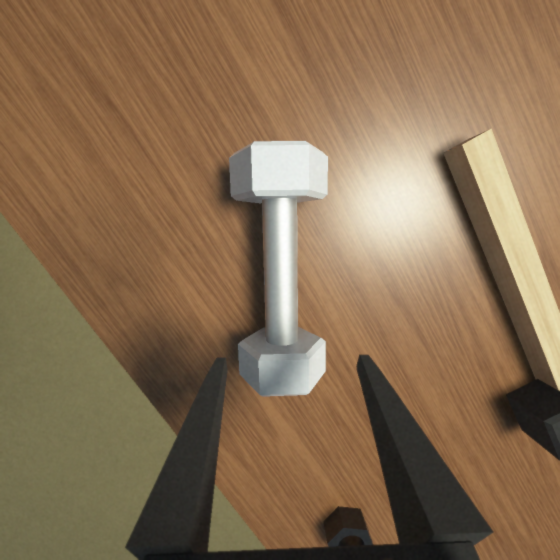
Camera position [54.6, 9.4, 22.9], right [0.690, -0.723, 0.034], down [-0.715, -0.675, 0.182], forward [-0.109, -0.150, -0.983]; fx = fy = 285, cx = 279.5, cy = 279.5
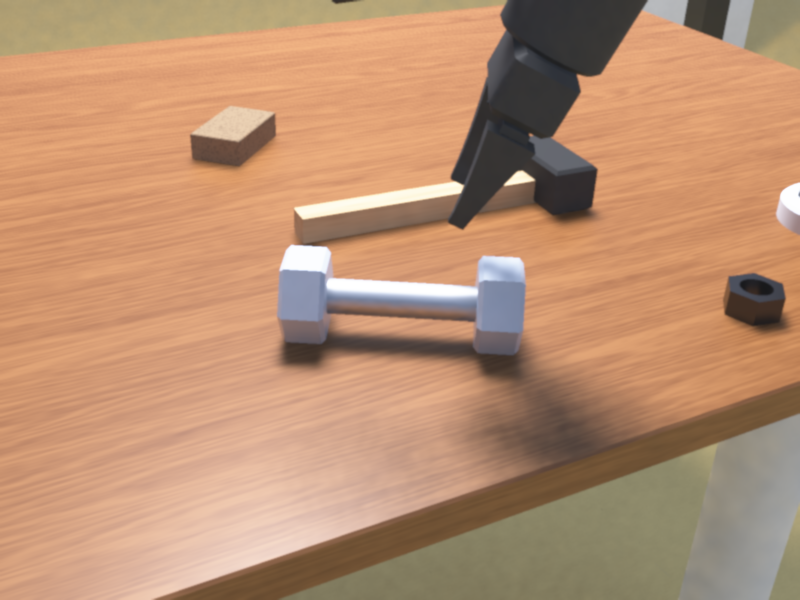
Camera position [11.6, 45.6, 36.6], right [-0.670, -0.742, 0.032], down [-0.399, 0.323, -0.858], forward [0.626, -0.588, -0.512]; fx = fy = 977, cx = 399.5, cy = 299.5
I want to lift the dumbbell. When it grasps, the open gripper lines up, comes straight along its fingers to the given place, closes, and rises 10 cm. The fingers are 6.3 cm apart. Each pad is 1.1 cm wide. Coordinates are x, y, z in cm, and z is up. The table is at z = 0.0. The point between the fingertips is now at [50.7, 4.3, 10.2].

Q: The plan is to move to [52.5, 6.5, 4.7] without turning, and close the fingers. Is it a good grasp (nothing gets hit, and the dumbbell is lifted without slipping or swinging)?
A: No

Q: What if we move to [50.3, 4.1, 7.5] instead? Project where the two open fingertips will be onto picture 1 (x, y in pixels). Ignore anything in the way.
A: [231, 348] and [340, 346]

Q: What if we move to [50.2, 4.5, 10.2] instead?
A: [215, 368] and [346, 365]
